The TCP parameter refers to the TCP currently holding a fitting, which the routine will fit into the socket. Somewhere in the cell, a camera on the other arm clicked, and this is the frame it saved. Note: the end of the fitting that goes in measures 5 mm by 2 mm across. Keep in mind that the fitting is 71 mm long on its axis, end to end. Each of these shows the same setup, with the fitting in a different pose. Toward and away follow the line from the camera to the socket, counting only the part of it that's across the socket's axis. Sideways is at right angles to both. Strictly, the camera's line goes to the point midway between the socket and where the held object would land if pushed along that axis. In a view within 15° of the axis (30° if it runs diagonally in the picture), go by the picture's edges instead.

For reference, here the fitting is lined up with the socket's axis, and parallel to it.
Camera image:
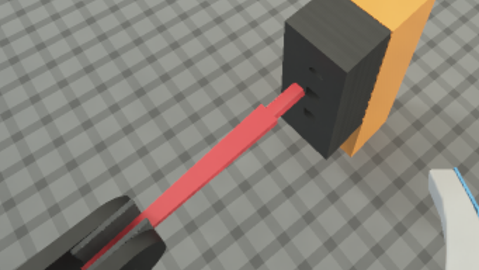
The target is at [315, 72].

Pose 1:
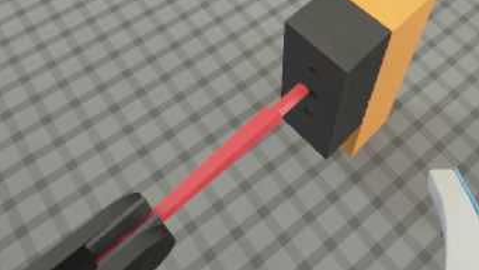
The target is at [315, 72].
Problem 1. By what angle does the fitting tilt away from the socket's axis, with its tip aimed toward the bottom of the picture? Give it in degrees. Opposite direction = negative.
0

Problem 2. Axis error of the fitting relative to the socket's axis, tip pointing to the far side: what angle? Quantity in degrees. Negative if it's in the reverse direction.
0
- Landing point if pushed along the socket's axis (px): [313, 77]

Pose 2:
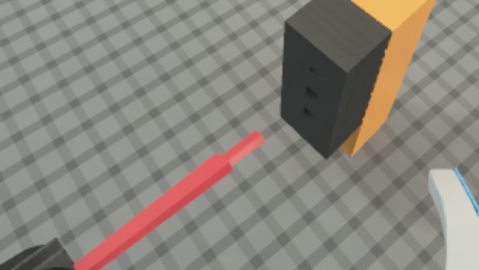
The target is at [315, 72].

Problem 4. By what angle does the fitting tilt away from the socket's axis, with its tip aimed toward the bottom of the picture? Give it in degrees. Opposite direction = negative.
4

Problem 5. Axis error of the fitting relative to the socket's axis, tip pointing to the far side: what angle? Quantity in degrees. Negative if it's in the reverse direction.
3
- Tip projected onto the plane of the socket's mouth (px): [320, 80]

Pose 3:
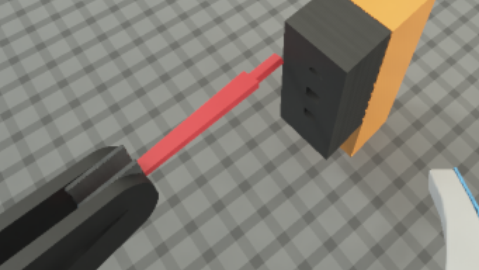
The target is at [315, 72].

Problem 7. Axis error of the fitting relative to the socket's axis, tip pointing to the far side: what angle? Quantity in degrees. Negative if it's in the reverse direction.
7
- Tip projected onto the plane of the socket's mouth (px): [281, 54]

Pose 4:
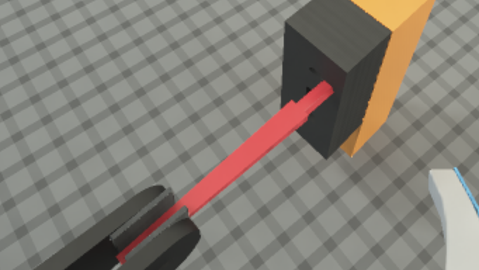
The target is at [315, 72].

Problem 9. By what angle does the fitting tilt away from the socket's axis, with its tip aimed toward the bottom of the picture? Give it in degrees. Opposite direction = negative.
1

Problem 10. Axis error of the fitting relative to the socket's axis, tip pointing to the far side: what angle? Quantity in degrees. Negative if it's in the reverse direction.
4
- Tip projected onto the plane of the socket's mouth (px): [328, 85]
